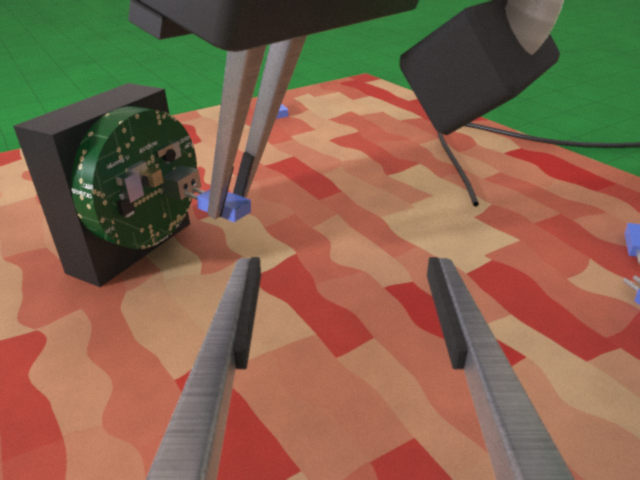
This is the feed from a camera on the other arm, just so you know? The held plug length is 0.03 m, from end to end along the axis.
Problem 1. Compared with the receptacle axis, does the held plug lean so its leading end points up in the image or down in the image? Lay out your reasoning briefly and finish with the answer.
Leading end at (189, 191)
30 mm back along its center line: (243, 211)
If it were straight, that would be at (244, 205)
The difference has a component of 5.8 px down in the image
At about 2.38 px/mm, that's 5.8 / 2.38 = 2.4 mm
Its back end leans asin(2.4 / 30) = 5° that way, so its leading end points up in the image
Answer: up

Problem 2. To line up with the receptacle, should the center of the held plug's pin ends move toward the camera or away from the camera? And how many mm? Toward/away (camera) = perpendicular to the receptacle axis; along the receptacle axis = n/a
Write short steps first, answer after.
Leading end at (189, 191), receptacle at (189, 184)
Gap along the axis ≈ 3.7 mm
Pushed straight in, it lands at (183, 189)
Its miss has a component of 5.5 px toward the camera
Scale that way ≈ 1.48 px/mm
Offset = 5.5 / 1.48 = 3.7 mm
Answer: away, 3.7 mm

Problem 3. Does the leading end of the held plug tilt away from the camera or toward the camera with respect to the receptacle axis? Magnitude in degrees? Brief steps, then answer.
Leading end at (189, 191)
30 mm back along its center line: (243, 211)
If it were straight, that would be at (244, 205)
The difference has a component of 0.5 px away from the camera
At about 1.35 px/mm, that's 0.5 / 1.35 = 0.4 mm
Its back end leans asin(0.4 / 30) = 1° that way, so its leading end points toward the camera
Answer: toward, 1 deg

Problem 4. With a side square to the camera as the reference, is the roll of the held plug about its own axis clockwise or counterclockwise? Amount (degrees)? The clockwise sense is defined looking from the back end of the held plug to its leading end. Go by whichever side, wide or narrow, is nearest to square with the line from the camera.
counterclockwise, 34 deg
